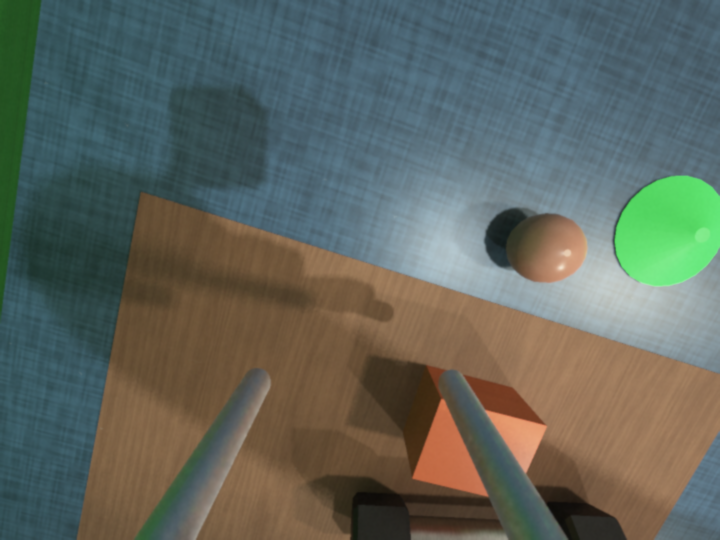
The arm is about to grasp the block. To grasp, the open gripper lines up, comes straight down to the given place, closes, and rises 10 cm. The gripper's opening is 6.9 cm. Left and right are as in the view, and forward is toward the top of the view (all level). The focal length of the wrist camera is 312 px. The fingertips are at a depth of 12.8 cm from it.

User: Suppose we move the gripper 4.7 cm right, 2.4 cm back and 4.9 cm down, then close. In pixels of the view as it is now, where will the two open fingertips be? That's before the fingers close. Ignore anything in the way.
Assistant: [376, 373] and [494, 374]

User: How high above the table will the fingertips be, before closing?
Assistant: 1.8 cm

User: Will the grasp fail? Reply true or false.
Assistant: true

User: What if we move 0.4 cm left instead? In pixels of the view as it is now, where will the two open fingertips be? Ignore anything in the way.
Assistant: [260, 381] and [427, 382]

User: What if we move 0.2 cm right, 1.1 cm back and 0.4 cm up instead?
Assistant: [274, 409] and [443, 410]

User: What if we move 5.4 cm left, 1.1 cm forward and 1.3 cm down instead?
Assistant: [155, 343] and [311, 345]

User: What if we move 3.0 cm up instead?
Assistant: [245, 432] and [462, 433]

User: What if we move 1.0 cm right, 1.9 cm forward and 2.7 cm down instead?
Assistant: [303, 314] and [445, 316]

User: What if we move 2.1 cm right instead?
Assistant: [322, 380] and [489, 382]

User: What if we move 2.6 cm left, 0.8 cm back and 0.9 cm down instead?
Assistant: [219, 386] and [374, 388]

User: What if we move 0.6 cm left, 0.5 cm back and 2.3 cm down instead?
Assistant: [272, 365] and [414, 366]
